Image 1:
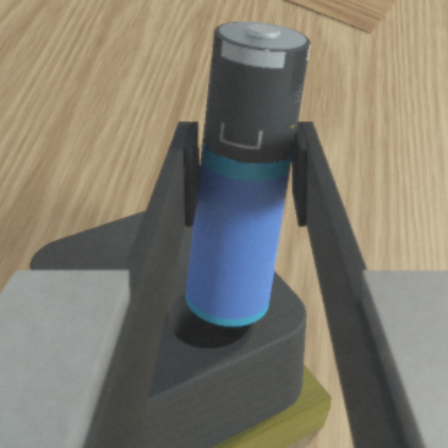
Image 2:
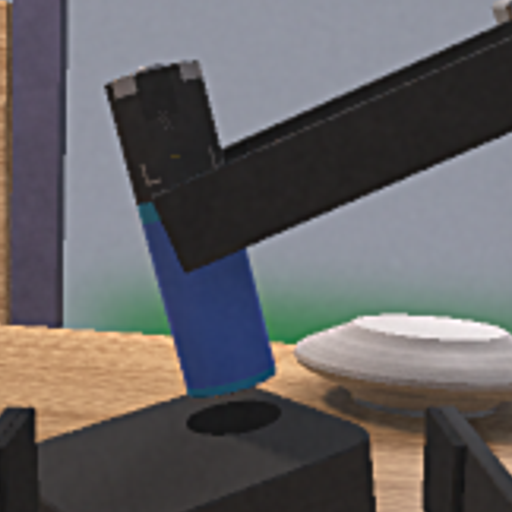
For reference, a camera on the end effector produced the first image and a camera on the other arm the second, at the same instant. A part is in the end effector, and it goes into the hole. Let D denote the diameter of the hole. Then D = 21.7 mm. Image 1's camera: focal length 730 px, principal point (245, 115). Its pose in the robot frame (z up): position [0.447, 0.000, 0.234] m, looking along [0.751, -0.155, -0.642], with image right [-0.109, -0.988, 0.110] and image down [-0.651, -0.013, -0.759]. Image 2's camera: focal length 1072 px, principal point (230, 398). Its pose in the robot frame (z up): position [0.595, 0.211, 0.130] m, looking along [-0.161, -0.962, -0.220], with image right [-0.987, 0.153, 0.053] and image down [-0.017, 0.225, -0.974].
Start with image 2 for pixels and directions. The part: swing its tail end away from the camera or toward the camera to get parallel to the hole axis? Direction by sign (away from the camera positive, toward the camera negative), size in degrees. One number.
-7

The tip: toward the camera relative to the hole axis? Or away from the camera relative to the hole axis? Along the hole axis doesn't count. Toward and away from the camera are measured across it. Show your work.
Image 2: tip at (232, 384), hole at (233, 417)
Image 1: tip at (227, 300), hole at (210, 316)
Let g be the gap along the axis, d the offset away from image 2's camera, and s the offset to the right in image 2
s ≈ 0.8 mm
In image 2 it looks 7.5 mm out along the axis: 0.94 g + 0.34 d = 7.5
In image 1 it looks 4.4 mm across the axis (right is positive): 1.0 d - 0.06 s = 4.4
Solving: g = 6.4 mm, d = 4.4 mm
Answer: away

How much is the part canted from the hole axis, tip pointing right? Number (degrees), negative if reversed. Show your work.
Tip at (232, 384)
50 mm back along its center line: (175, 165)
If it were straight, that would be at (203, 162)
The difference has a component of 28.0 px left
At about 4.66 px/mm, that's 28.0 / 4.66 = 6.0 mm
Its tail end leans asin(6.0 / 50) = 7° that way, so its tip points right
Answer: 7
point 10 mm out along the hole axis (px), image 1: (209, 287)
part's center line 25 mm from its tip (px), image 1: (238, 214)
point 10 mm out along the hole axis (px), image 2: (227, 375)
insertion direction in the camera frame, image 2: [0.12, 0.94, 0.33]
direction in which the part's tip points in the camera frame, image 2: [0.25, 0.95, 0.21]
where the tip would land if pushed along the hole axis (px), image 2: (236, 410)
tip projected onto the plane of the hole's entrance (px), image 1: (227, 318)

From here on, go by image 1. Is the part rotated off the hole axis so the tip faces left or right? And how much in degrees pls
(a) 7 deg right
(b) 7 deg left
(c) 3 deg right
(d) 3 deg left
b

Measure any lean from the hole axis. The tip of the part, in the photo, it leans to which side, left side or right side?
left
